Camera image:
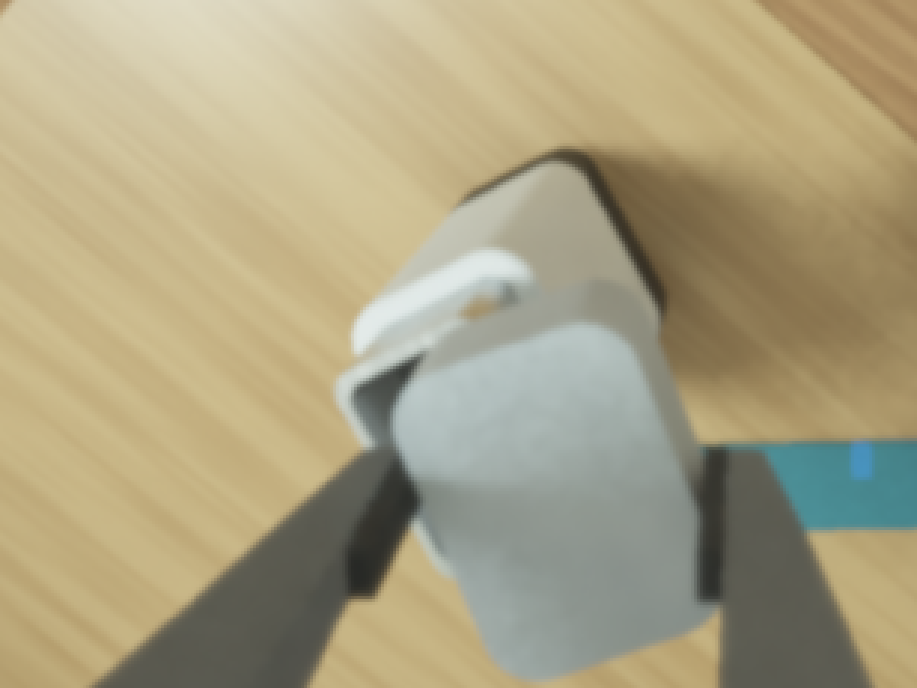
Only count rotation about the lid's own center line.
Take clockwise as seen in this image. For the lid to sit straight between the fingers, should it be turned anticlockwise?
no
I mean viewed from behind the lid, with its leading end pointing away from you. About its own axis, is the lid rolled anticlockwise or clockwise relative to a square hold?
anticlockwise
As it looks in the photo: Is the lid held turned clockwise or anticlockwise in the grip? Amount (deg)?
20 degrees anticlockwise
